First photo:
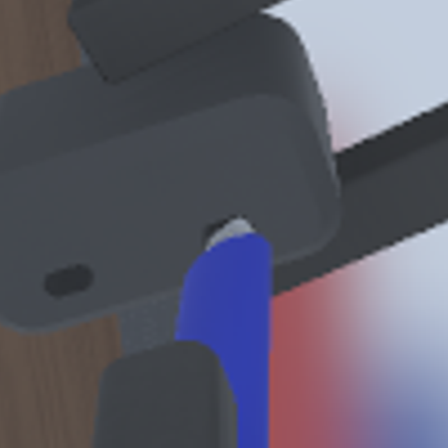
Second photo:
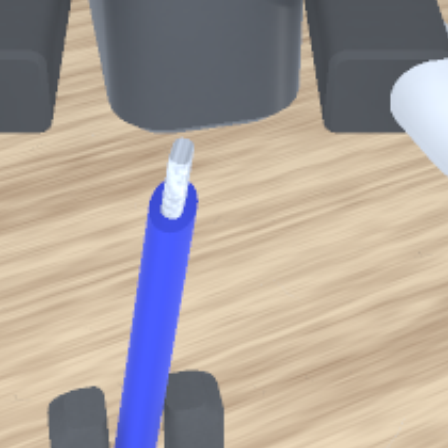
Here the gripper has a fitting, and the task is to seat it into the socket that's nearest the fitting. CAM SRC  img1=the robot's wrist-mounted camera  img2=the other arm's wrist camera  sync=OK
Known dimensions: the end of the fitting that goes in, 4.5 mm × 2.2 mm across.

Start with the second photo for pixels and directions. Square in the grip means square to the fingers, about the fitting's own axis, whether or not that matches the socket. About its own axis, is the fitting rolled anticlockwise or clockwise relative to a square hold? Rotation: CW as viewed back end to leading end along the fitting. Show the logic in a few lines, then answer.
Across its leading end, its midline runs from [171, 148] to [192, 153]
Square in the fingers, that would run from [171, 151] to [192, 150]
So it's rolled about 21° anticlockwise
Answer: Anticlockwise
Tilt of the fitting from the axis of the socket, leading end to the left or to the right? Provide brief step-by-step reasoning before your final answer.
Leading end at [181, 150]
30 mm back along its center line: [149, 356]
If it were straight, that would be at [186, 351]
The difference has a component of 37.0 px to the left
At about 8.62 px/mm, that's 37.0 / 8.62 = 4.3 mm
Its back end leans asin(4.3 / 30) = 8° that way, so its leading end points to the right
Answer: Right
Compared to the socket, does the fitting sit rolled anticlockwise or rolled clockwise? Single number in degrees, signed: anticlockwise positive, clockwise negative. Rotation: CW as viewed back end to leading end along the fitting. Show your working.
Across its leading end, its midline runs from [171, 148] to [192, 153]
Matched to the socket, that would run from [171, 151] to [192, 150]
So it's rolled about 21° anticlockwise
Answer: 21
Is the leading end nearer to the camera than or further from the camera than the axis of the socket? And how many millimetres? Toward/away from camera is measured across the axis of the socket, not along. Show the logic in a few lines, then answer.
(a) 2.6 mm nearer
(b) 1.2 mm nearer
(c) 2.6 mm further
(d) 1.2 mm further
The second photo: leading end at [181, 150], socket at [220, 68]
The first photo: leading end at [229, 237], socket at [227, 233]
Let g be the gap along the axis, d the offset away from the second photo's camera, and s the offset to the right in the second photo
s ≈ -4.0 mm
In the second photo it looks 8.4 mm out along the axis: 0.81 g - 0.58 d - 0.01 s = 8.4
In the first photo it looks 0.3 mm across the axis (right is positive): -0.87 d + 0.49 s = 0.3
Solving: g = 8.5 mm, d = -2.6 mm
Answer: a
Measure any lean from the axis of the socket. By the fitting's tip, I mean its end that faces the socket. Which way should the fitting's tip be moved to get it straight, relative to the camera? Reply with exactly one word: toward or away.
toward
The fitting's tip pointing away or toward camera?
away
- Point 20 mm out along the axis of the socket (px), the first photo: [228, 365]
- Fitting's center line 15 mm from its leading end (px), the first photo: [222, 316]
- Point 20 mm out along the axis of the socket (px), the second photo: [220, 217]
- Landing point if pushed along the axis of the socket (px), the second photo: [180, 84]
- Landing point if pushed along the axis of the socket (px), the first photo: [229, 188]
